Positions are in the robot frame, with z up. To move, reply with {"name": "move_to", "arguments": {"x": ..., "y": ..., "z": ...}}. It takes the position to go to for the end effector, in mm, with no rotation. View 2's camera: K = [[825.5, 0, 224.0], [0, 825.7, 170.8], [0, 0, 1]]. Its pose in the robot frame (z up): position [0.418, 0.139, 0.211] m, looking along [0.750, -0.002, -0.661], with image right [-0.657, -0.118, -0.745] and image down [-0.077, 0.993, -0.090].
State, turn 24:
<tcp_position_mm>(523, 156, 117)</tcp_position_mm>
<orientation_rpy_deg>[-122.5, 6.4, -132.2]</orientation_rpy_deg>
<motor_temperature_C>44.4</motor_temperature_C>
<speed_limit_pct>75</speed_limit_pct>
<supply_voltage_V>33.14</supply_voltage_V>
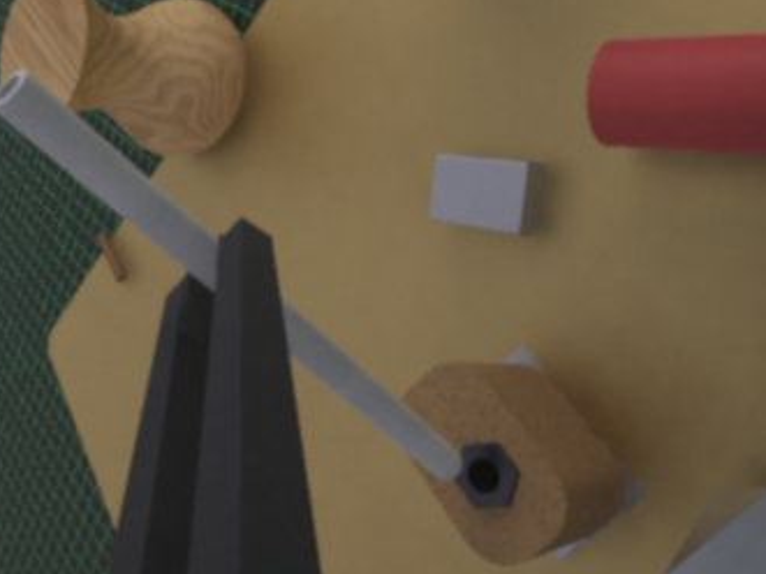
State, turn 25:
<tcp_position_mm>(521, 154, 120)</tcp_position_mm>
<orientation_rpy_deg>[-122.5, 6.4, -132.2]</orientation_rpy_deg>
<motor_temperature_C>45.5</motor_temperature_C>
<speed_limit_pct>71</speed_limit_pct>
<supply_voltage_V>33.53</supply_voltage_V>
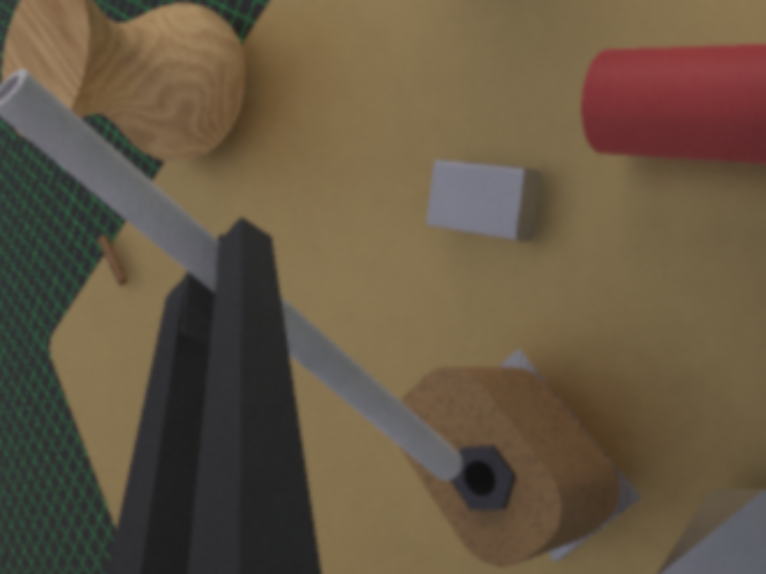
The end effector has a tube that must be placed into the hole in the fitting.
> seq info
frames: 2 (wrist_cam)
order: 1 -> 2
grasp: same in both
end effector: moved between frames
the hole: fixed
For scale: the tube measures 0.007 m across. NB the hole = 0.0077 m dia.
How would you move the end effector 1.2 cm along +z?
{"name": "move_to", "arguments": {"x": 521, "y": 154, "z": 132}}
